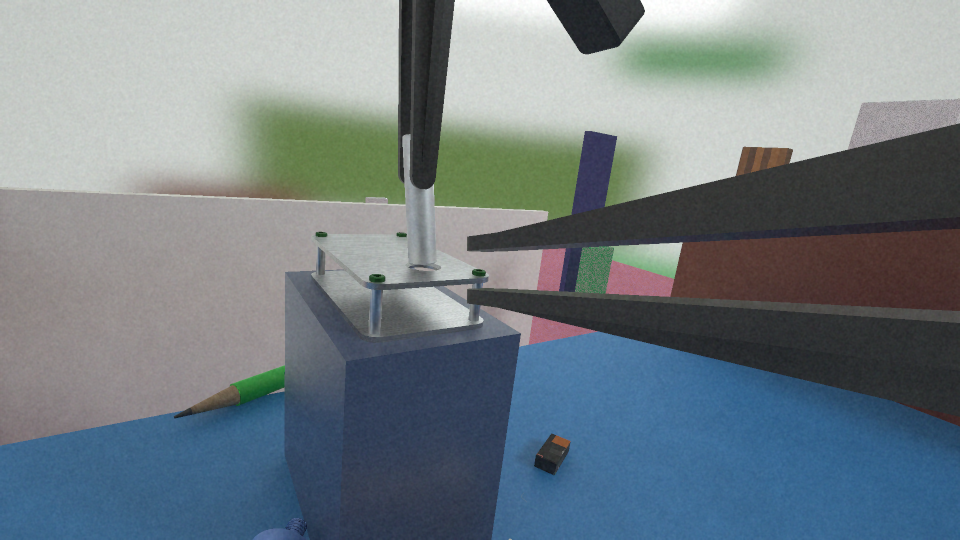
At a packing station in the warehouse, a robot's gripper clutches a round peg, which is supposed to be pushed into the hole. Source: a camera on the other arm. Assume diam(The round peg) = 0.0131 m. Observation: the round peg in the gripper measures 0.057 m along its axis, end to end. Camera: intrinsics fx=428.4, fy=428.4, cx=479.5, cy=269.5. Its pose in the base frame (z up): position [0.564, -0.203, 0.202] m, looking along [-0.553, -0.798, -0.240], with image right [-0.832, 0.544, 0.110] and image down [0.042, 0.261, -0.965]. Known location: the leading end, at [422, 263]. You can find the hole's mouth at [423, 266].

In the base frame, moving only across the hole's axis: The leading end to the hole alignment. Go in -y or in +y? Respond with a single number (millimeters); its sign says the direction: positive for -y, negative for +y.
3.0
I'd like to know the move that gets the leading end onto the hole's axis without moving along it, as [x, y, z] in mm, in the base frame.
[-2.1, -3.0, 0.0]
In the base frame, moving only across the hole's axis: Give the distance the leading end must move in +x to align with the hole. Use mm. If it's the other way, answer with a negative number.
-2.1
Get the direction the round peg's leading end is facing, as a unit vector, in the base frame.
[-0.07, 0.13, -0.99]
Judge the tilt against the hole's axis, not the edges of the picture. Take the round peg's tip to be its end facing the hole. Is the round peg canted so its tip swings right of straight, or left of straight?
Right
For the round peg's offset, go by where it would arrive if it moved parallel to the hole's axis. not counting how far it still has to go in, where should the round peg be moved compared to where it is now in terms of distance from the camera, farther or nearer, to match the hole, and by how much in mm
farther, 3.6 mm
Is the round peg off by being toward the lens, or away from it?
Toward the lens, 3.6 mm.
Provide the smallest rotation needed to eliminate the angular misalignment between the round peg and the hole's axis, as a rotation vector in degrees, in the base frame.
[-8, -4, 0]
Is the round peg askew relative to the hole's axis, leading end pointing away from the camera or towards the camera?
towards
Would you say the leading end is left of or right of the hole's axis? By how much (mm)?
left, 0.5 mm
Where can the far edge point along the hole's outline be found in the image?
[423, 262]
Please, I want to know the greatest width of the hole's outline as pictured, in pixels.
30 px
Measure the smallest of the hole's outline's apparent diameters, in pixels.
7 px
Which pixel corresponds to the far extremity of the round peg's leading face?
[423, 261]
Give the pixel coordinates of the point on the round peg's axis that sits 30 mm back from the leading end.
[419, 197]
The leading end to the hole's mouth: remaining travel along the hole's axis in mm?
2.4 mm
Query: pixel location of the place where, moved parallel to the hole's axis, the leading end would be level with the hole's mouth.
[422, 268]
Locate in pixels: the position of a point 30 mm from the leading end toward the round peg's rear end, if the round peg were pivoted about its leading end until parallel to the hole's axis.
[427, 198]
